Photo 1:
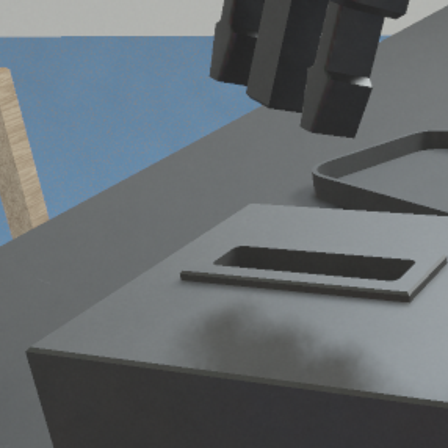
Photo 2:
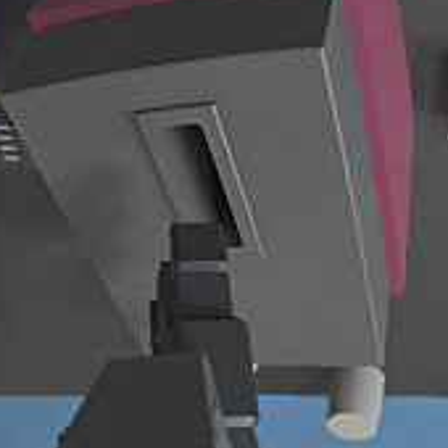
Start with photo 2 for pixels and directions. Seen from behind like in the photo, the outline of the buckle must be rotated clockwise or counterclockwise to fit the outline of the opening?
counterclockwise
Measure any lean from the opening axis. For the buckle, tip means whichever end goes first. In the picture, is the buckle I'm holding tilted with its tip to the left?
Yes
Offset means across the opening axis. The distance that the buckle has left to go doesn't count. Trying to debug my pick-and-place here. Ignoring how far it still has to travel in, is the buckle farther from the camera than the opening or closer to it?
Closer
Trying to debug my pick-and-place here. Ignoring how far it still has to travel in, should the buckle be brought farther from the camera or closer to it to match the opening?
Farther
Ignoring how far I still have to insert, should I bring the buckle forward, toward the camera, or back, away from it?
I should bring it back.
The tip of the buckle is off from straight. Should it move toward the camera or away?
away
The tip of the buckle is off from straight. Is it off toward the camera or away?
toward
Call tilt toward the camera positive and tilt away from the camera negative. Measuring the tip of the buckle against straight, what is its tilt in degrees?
+8°
